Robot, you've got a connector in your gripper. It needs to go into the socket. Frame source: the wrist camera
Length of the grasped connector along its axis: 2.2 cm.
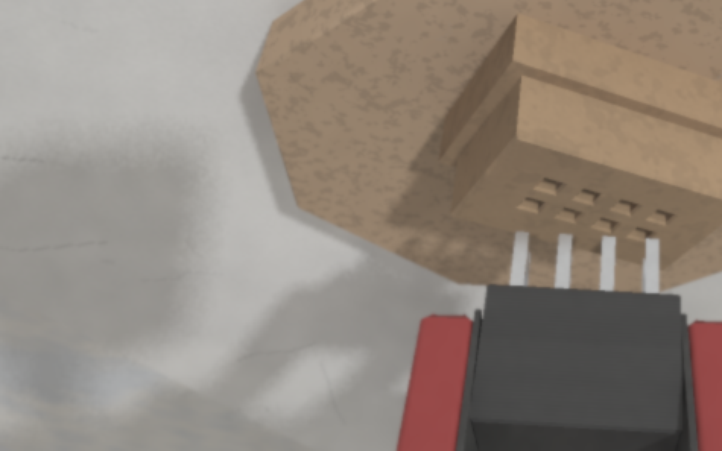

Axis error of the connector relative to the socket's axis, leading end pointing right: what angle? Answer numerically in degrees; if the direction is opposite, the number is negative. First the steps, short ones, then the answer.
Leading end at (586, 248)
20 mm back along its center line: (576, 424)
If it were straight, that would be at (581, 423)
The difference has a component of 5.1 px left
At about 9.49 px/mm, that's 5.1 / 9.49 = 0.5 mm
Its rear end leans asin(0.5 / 20) = 1° that way, so its leading end points right
=> 1

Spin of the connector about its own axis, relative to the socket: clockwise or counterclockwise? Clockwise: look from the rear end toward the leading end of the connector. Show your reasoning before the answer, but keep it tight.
Across its leading end, its midline runs from (517, 244) to (656, 252)
Matched to the socket, that would run from (522, 230) to (647, 265)
So it's rolled about 26° counterclockwise
=> counterclockwise

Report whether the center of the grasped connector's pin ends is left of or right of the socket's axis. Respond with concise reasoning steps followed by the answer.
Leading end at (586, 248), socket at (597, 211)
Gap along the axis ≈ 4.6 mm
Pushed straight in, it lands at (587, 213)
Its miss has a component of 9.7 px left
Scale that way ≈ 8.15 px/mm
Offset = 9.7 / 8.15 = 1.2 mm
=> left

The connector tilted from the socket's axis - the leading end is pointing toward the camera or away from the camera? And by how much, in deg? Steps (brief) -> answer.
Leading end at (586, 248)
20 mm back along its center line: (576, 424)
If it were straight, that would be at (581, 423)
The difference has a component of 0.7 px away from the camera
At about 3.1 px/mm, that's 0.7 / 3.1 = 0.2 mm
Its rear end leans asin(0.2 / 20) = 1° that way, so its leading end points toward the camera
=> 1° toward
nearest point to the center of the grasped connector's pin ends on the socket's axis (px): (596, 246)
